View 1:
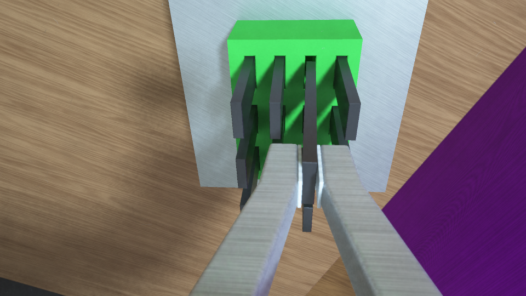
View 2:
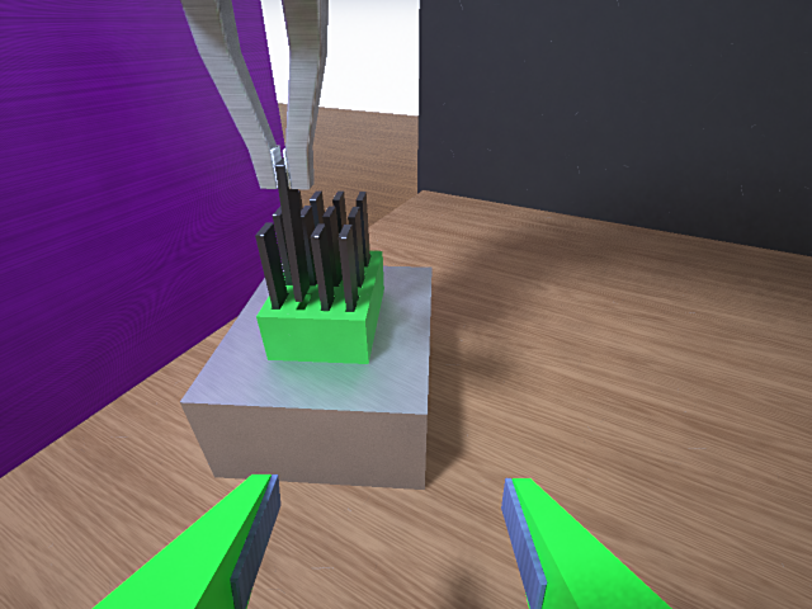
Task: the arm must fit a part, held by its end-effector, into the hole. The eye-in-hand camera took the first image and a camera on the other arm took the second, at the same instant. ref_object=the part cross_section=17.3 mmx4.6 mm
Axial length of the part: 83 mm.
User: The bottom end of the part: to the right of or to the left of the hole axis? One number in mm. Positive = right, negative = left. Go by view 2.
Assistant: 0.0

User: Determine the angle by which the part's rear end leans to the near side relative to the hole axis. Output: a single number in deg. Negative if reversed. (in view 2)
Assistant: 1

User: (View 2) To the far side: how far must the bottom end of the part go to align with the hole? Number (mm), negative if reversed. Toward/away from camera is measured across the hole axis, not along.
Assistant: -0.1

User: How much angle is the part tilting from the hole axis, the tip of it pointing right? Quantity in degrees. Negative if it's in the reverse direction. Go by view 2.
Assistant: -2

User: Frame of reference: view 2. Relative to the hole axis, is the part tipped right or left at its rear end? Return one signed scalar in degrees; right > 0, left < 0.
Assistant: 2
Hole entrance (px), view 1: (309, 73)
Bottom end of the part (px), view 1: (310, 77)
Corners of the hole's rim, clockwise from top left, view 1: (305, 56), (316, 56), (314, 89), (303, 89)
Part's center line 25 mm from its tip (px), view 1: (309, 100)
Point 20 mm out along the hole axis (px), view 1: (311, 89)
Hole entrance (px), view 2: (304, 301)
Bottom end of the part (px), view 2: (302, 294)
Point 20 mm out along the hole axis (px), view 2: (299, 274)
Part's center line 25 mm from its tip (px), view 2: (298, 259)
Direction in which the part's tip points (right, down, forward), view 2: [-0.03, 0.82, 0.57]
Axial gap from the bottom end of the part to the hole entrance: 5.6 mm
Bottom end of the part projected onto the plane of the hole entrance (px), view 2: (304, 301)
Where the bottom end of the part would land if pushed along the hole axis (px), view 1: (309, 73)
